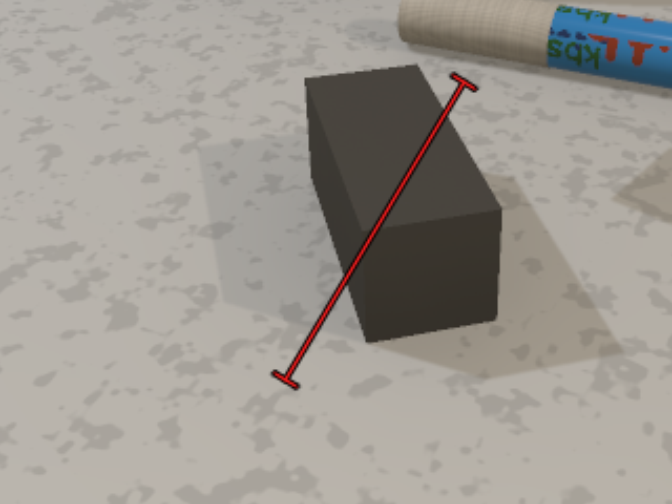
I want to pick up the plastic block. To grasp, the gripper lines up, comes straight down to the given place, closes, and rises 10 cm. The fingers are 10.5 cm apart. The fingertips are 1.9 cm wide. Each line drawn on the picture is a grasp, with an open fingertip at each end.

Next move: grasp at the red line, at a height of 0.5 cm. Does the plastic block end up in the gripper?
Yes
